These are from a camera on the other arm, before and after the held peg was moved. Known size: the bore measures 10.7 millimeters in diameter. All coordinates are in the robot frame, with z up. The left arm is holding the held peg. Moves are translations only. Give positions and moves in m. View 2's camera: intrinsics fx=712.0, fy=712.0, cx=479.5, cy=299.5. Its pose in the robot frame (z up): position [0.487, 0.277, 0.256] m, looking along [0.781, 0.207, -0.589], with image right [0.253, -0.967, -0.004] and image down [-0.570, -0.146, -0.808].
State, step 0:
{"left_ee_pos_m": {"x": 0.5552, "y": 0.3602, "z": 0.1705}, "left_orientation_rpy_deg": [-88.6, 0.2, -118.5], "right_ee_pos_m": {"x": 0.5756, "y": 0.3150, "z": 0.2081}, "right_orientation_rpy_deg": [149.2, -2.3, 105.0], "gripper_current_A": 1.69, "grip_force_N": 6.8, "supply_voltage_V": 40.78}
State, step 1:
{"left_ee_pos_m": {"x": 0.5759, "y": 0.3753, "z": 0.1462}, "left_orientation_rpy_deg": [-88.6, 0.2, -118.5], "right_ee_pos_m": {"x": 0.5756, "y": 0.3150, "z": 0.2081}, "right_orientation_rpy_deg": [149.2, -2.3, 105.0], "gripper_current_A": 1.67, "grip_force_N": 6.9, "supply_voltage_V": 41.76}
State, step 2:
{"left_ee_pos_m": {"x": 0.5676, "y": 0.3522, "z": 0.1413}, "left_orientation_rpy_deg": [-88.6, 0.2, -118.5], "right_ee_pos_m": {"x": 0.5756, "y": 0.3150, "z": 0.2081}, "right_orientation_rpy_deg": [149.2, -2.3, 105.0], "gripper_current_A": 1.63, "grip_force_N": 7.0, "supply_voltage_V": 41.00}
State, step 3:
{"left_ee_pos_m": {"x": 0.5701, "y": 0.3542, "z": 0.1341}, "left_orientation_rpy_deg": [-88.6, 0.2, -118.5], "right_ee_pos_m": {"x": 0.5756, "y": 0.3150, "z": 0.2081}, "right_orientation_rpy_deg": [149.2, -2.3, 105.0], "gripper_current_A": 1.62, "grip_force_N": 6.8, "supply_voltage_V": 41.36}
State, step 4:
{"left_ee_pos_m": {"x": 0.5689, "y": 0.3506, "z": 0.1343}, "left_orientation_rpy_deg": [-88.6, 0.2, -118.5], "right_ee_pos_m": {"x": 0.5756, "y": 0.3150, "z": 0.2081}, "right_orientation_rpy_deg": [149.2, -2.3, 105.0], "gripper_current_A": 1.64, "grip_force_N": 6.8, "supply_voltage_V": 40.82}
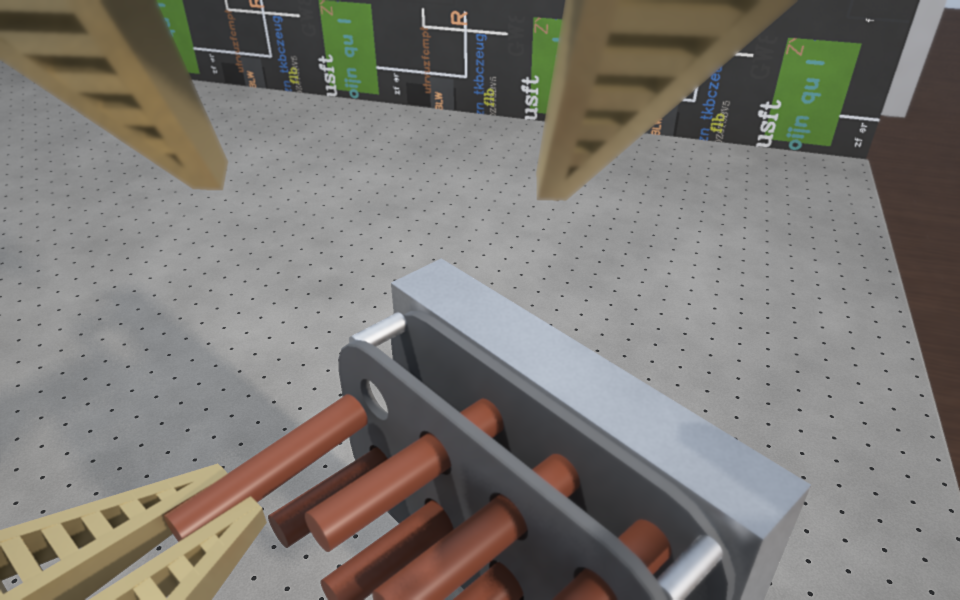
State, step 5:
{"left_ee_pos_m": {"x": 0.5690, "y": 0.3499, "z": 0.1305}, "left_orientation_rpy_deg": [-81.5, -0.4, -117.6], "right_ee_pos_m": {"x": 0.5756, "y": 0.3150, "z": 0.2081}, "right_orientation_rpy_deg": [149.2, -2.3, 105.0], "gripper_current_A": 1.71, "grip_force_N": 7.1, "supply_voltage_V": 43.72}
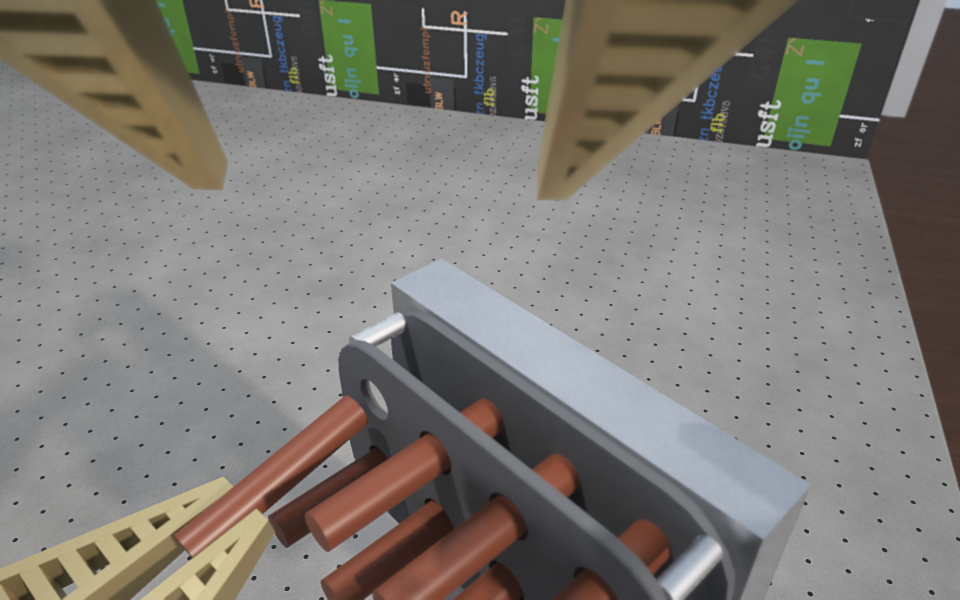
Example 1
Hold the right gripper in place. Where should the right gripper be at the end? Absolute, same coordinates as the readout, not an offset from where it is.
{"x": 0.5756, "y": 0.3150, "z": 0.2081}

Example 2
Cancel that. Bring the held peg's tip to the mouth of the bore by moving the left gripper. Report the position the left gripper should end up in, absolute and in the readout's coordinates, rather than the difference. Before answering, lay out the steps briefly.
Now at {"x": 0.5690, "y": 0.3499, "z": 0.1305}
Move by {"x": 0.0010, "y": -0.0045, "z": 0.0036}
x: 0.5690 + 0.0010 = 0.5700
y: 0.3499 - 0.0045 = 0.3454
z: 0.1305 + 0.0036 = 0.1341
Final answer: {"x": 0.5700, "y": 0.3454, "z": 0.1341}

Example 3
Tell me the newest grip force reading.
7.1 N
